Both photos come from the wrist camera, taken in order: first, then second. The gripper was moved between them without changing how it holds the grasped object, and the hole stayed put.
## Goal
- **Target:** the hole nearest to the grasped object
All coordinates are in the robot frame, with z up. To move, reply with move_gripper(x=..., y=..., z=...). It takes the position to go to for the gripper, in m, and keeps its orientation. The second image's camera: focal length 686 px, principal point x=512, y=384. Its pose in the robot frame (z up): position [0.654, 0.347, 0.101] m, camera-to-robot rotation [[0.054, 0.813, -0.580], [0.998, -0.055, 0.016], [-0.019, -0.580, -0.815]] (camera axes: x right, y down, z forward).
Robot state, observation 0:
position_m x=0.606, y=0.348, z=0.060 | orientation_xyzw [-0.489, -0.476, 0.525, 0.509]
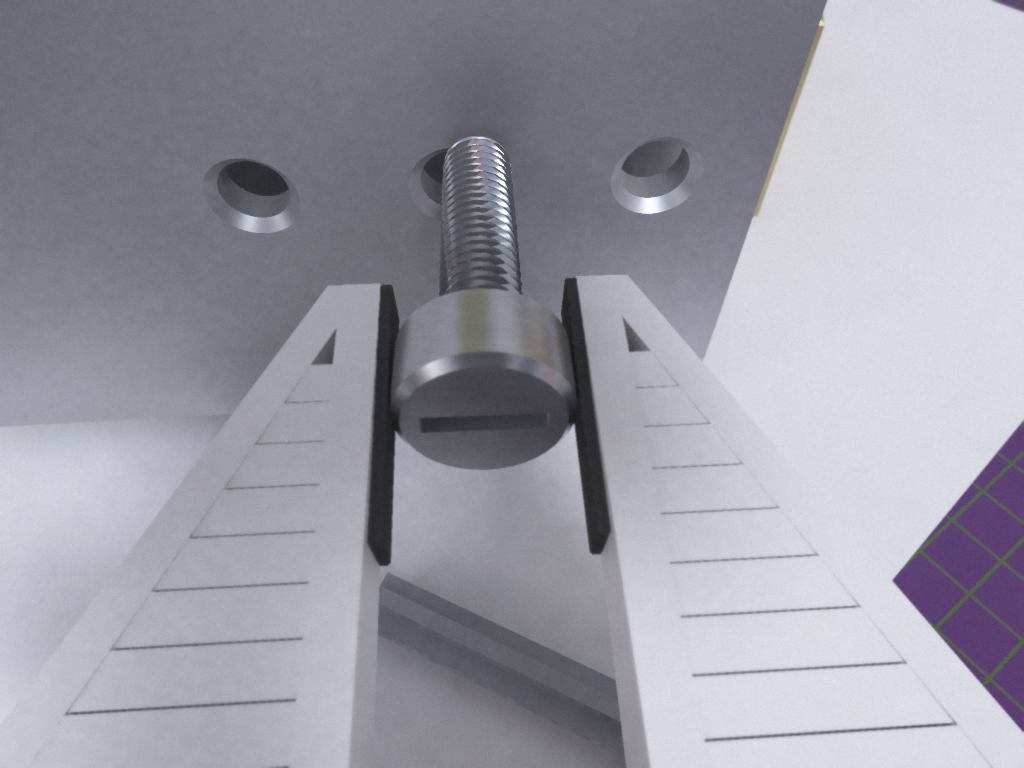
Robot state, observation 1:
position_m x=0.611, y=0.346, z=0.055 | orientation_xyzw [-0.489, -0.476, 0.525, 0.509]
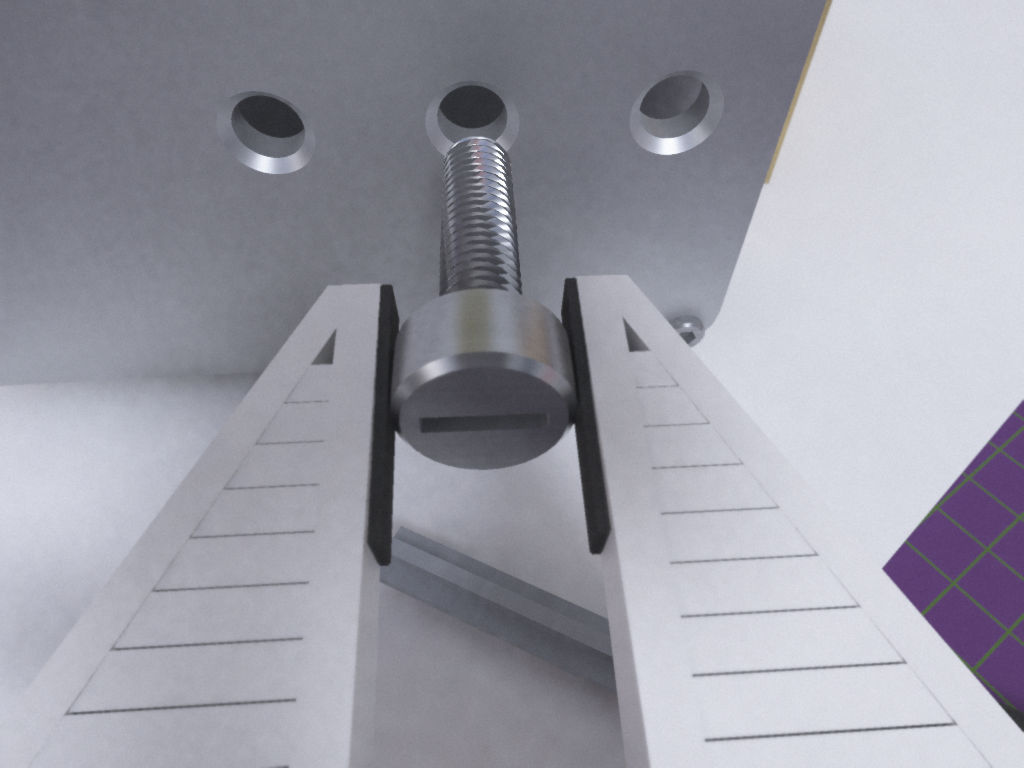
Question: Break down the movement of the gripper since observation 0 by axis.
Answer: x=0.005, y=-0.002, z=-0.005
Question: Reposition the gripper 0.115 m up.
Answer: move_gripper(x=0.611, y=0.346, z=0.170)
